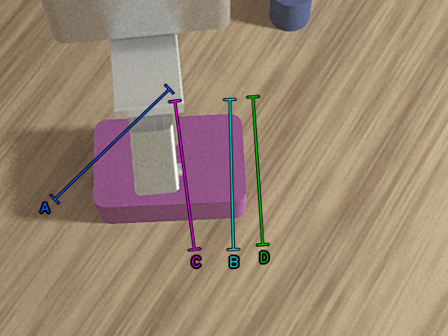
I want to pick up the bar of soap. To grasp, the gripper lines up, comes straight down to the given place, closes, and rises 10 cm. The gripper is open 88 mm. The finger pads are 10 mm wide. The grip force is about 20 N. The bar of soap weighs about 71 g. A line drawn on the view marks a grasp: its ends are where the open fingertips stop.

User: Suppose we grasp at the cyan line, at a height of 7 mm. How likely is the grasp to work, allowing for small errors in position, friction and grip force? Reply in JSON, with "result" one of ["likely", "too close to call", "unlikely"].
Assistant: {"result": "likely"}
